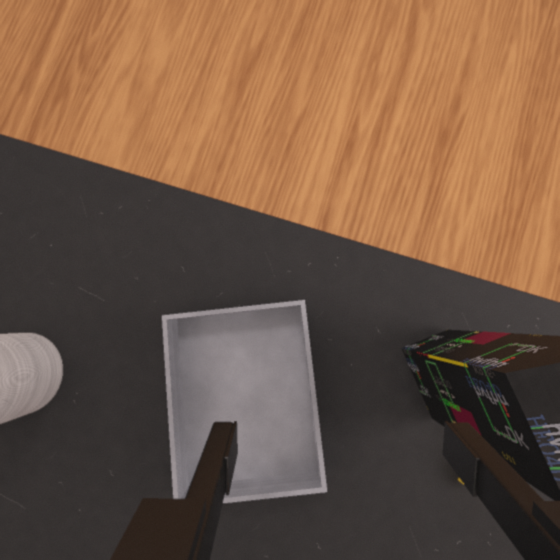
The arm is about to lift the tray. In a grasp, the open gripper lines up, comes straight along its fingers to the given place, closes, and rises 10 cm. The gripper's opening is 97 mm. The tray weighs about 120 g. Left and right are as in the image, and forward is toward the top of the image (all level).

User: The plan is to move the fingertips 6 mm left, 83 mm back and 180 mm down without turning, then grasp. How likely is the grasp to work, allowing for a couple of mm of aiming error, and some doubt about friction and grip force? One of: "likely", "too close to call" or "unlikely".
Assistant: unlikely

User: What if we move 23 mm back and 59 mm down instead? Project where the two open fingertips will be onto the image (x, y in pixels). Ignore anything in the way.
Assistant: [250, 441] and [401, 442]

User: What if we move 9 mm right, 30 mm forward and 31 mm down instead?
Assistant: [261, 363] and [429, 363]

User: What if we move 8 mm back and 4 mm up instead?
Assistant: [236, 458] and [448, 460]

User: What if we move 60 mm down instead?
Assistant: [250, 404] and [399, 405]
